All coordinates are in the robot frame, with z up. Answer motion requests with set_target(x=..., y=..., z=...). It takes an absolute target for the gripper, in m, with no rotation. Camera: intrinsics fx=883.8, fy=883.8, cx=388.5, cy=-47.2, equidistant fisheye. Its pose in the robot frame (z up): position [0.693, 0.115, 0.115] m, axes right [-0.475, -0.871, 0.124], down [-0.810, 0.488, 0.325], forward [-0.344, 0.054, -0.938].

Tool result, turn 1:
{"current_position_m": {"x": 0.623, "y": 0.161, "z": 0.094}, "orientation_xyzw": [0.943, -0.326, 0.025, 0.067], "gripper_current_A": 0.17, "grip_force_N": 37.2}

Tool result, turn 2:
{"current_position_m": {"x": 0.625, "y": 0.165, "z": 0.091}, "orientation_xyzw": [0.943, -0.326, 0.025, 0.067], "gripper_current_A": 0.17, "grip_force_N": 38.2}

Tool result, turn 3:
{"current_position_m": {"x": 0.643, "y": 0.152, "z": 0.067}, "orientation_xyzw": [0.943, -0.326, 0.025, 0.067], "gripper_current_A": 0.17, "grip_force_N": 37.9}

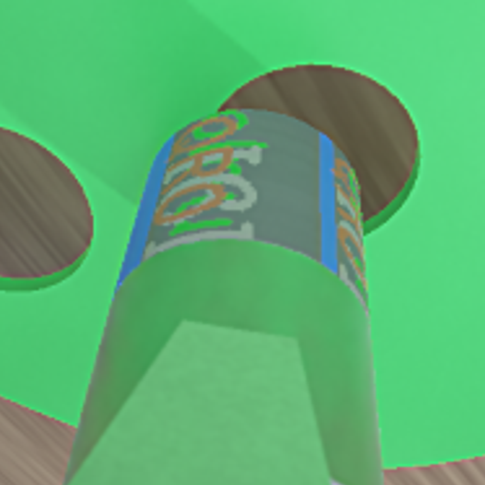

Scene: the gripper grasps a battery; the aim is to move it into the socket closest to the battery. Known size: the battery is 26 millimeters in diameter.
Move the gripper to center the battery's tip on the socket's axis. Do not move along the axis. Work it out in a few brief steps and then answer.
Now at {"x": 0.643, "y": 0.152, "z": 0.067}
Move by {"x": -0.001, "y": -0.008, "z": 0.000}
x: 0.643 - 0.001 = 0.642
y: 0.152 - 0.008 = 0.144
z: 0.067 + 0.000 = 0.067
=> set_target(x=0.642, y=0.144, z=0.067)
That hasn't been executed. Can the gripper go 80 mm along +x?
set_target(x=0.723, y=0.152, z=0.067)
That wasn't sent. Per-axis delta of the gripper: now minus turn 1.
{"x": 0.020, "y": -0.009, "z": -0.027}
